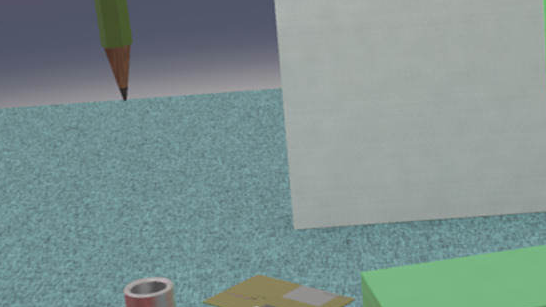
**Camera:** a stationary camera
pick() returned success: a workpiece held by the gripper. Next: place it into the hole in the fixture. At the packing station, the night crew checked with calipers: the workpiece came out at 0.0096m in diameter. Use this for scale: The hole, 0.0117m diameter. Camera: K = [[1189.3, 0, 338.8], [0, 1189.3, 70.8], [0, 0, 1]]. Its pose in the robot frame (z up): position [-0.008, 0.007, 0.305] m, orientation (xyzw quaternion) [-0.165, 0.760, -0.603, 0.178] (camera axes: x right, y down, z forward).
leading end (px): (125,100)
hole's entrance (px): (148,286)
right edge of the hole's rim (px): (167,283)
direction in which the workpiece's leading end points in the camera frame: [0.10, 0.97, 0.23]
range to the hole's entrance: 38.6 cm
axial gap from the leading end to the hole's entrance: 6.00 cm
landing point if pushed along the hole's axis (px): (146,284)
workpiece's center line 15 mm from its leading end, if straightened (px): (119,52)
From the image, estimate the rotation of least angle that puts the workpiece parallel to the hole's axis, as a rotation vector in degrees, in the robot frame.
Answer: [2, -1, 0]
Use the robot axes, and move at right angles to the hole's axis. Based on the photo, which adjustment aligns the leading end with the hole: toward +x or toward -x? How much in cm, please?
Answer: 0.17 cm -x
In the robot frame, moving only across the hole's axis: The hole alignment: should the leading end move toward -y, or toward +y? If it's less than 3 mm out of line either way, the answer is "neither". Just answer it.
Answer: neither
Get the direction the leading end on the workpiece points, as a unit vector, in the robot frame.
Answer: [-0.01, -0.04, -1.00]
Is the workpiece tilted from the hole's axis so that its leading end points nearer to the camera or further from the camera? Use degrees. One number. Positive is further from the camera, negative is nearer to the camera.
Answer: +1.1
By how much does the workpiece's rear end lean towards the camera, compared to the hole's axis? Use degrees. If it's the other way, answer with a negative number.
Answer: +1.1
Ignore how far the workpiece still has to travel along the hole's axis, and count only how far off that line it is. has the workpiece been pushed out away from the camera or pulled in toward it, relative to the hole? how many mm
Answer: pushed out away from the camera, 1.9 mm
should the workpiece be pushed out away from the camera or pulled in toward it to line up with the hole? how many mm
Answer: pulled in toward the camera, 1.9 mm
